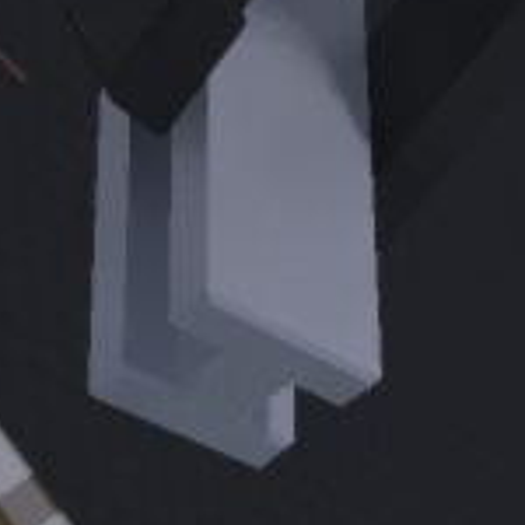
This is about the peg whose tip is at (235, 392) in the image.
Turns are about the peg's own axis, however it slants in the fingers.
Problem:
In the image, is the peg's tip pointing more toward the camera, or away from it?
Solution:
Toward
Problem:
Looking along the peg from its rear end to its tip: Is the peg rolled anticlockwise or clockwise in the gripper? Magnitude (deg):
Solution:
6° clockwise
